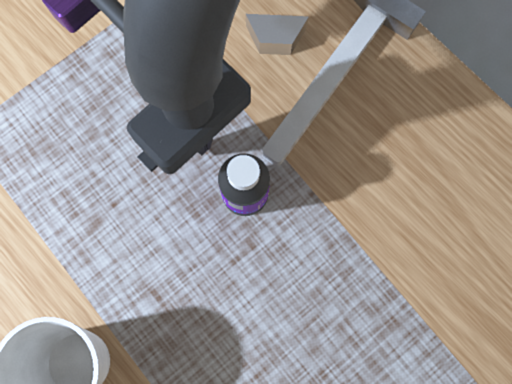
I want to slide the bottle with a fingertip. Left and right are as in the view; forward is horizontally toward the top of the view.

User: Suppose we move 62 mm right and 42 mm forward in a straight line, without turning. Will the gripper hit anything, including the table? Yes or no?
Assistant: No
